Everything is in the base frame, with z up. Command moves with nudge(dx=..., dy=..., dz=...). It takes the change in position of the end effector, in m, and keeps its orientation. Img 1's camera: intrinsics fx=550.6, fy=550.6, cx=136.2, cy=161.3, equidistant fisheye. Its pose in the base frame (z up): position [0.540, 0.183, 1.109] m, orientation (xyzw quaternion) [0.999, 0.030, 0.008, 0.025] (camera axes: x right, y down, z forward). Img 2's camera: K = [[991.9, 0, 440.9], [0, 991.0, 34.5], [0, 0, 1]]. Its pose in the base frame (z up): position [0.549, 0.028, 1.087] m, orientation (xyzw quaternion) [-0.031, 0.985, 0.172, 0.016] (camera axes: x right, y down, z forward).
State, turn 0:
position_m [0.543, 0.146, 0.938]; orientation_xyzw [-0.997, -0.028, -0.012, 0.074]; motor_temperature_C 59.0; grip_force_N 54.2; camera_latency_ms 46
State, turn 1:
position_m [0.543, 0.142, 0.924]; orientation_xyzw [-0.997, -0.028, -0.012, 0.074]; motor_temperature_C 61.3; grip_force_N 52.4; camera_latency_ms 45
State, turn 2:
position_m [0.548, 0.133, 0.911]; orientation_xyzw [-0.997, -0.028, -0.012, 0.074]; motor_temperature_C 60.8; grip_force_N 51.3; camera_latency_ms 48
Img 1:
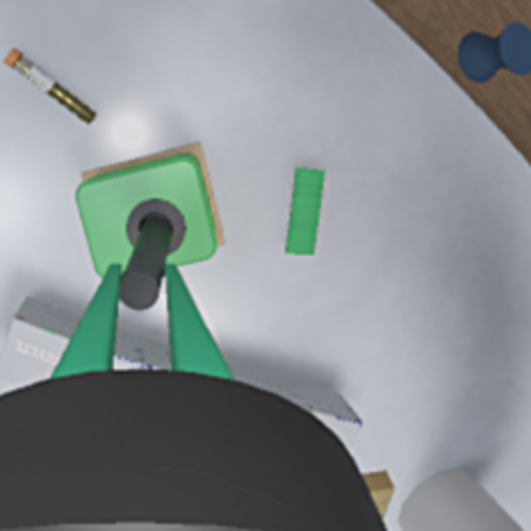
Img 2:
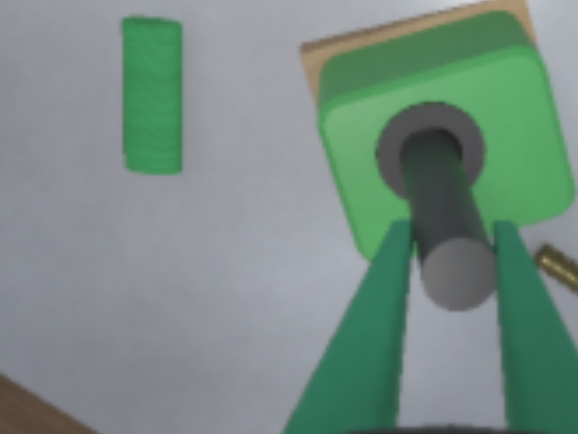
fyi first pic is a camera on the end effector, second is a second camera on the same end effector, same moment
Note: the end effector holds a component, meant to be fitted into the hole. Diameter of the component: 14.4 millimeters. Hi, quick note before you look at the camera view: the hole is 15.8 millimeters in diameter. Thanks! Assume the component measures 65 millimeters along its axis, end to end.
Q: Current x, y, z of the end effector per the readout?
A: [0.548, 0.133, 0.911]
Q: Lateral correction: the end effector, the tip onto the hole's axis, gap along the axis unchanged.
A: nudge(dx=-0.001, dy=0.001, dz=0.000)
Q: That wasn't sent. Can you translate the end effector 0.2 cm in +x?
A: nudge(dx=0.002, dy=0.000, dz=0.000)
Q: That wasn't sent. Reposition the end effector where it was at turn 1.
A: nudge(dx=-0.005, dy=0.009, dz=0.013)
